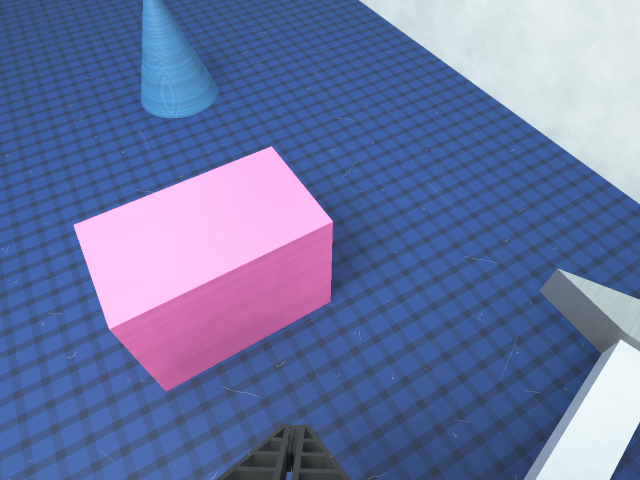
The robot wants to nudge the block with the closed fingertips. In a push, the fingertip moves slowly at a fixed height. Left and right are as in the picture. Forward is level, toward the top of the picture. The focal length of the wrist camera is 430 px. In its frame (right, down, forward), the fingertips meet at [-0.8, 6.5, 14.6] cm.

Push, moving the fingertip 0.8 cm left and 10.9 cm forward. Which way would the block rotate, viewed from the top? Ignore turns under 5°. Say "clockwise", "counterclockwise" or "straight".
counterclockwise
